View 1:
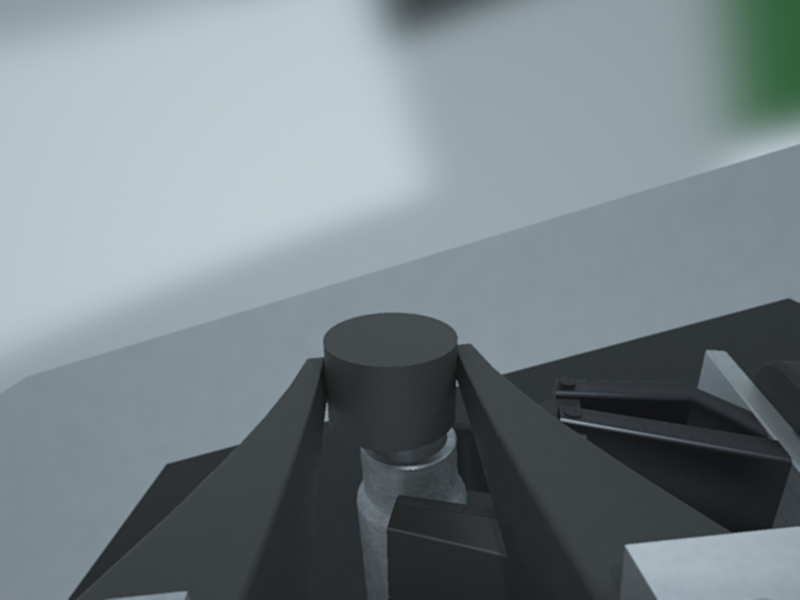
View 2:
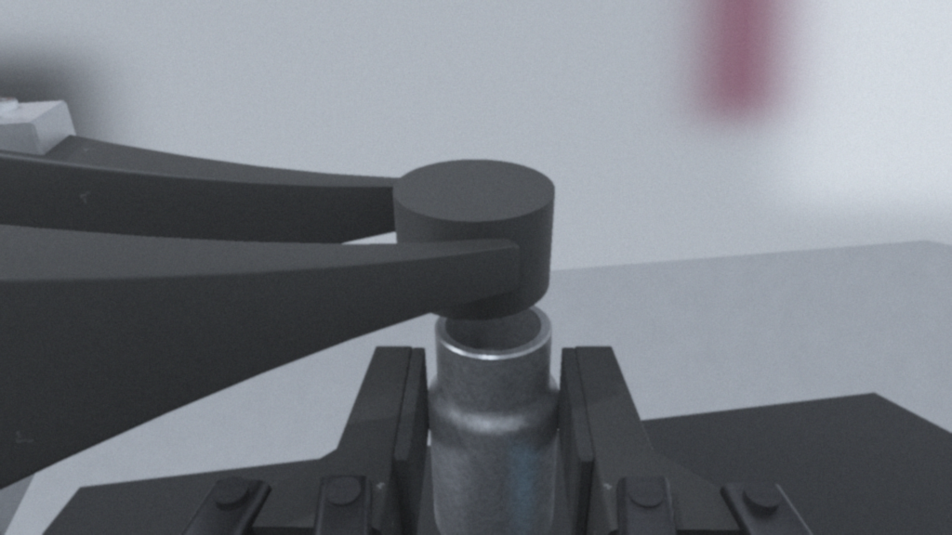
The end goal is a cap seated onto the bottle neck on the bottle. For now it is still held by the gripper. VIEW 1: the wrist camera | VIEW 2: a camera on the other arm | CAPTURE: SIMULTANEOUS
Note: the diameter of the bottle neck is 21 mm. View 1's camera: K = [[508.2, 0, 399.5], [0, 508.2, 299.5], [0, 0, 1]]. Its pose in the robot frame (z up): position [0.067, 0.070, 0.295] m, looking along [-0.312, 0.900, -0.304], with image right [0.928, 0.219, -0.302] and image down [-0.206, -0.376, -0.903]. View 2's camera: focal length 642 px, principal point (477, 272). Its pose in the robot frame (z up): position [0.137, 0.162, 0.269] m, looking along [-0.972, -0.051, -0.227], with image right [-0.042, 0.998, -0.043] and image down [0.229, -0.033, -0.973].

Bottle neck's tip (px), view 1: (407, 436)
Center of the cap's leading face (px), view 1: (392, 413)
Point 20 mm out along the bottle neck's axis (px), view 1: (402, 353)
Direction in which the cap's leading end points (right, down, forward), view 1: [0.01, 0.94, 0.33]
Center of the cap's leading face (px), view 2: (474, 279)
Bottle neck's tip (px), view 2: (493, 323)
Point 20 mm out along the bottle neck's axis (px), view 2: (492, 219)
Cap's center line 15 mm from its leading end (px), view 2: (474, 201)
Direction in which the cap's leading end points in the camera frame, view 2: [0.00, 0.87, 0.50]
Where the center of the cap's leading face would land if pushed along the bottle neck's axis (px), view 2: (475, 317)
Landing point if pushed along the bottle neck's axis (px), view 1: (394, 445)

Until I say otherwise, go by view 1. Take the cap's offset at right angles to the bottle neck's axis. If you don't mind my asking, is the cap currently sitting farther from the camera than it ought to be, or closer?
closer

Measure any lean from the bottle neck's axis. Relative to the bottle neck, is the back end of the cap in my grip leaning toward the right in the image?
Yes

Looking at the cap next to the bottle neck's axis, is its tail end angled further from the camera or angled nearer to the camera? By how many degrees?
0°

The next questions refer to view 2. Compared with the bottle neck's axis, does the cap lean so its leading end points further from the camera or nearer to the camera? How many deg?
Further, 3°

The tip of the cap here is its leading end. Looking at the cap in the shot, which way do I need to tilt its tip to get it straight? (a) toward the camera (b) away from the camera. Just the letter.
a
